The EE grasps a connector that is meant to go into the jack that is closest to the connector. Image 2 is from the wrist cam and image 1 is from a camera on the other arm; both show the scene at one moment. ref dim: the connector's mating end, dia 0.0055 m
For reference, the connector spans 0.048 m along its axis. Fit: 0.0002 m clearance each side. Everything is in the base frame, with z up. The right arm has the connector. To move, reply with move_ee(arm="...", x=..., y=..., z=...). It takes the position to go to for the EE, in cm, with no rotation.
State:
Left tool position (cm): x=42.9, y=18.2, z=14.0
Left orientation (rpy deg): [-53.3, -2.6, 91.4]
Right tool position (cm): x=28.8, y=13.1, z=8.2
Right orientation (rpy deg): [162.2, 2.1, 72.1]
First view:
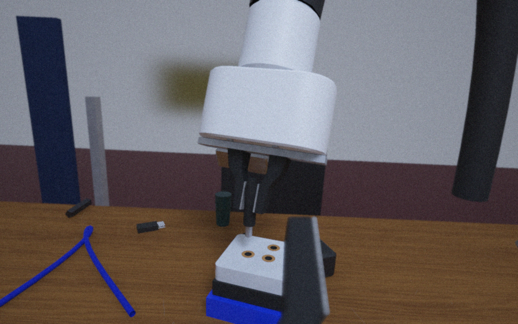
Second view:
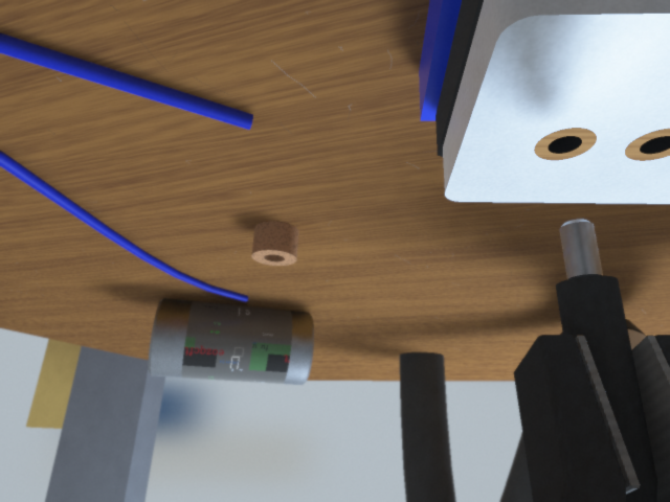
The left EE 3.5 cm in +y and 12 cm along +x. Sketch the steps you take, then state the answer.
Now at x=42.9, y=18.2, z=14.0
Move by x=12.0, y=3.5, z=0.0
x: 42.9 + 12.0 = 54.9
y: 18.2 + 3.5 = 21.7
z: 14.0 + 0.0 = 14.0
=> move_ee(arm="left", x=54.9, y=21.7, z=14.0)
